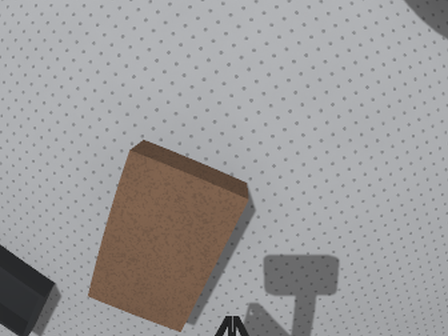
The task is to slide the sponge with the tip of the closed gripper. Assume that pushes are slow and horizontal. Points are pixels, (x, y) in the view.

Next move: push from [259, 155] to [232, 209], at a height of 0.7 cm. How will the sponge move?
It slides, and turns clockwise by about 10° (seen from above).
